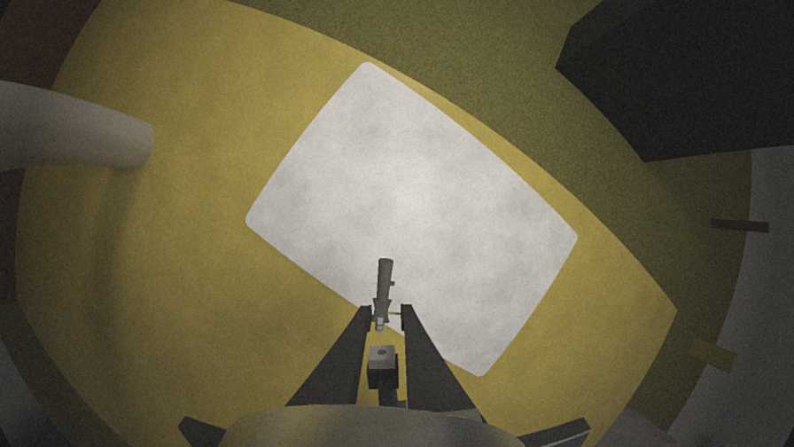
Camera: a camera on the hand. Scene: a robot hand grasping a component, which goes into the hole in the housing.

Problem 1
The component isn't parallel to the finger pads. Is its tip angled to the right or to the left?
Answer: left

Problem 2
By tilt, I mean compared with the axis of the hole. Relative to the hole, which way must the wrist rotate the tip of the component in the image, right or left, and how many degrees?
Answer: Right, 9 degrees

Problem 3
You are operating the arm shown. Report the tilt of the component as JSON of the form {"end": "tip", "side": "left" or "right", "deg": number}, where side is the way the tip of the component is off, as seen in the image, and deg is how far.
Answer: {"end": "tip", "side": "left", "deg": 9}

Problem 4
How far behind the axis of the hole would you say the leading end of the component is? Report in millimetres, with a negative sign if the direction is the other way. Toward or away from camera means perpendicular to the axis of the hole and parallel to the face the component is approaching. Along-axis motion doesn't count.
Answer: 3.1

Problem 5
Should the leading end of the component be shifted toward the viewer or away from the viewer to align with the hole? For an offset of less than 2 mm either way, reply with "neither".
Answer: toward

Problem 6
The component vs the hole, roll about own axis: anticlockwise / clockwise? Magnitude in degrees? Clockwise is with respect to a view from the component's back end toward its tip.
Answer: Can't tell exactly from this view: somewhere between 5° clockwise and 40° anticlockwise. A closer look or another angle would help.

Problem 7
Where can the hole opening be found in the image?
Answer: [381, 351]

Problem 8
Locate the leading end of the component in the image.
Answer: [379, 330]

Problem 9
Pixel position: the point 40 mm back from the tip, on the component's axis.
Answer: [385, 264]

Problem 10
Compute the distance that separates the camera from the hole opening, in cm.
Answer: 16.4 cm

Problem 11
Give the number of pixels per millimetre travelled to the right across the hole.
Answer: 1.8

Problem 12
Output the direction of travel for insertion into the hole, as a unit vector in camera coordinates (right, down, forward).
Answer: [0.04, 0.98, 0.20]

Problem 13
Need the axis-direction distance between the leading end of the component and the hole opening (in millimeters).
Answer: 13.5 mm

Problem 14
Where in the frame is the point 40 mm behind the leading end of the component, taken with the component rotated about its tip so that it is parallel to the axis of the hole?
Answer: [373, 263]

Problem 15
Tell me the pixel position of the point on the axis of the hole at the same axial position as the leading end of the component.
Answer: [380, 333]

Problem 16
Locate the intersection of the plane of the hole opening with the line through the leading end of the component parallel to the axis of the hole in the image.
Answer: [380, 348]
